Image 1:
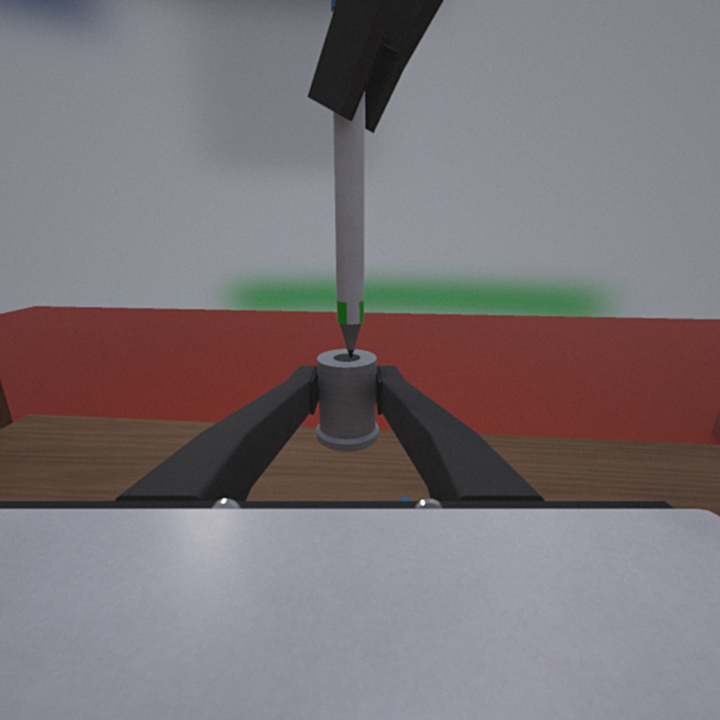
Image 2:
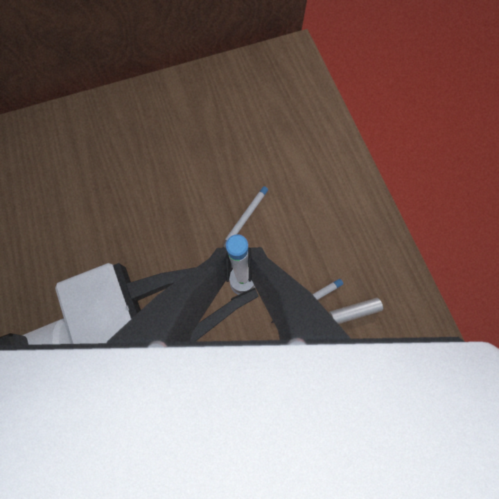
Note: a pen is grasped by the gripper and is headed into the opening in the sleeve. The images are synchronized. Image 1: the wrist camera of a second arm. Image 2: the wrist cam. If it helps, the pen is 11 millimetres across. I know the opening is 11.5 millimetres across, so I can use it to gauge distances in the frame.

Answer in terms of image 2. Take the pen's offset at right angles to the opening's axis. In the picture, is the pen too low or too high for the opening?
It's too low in the picture.
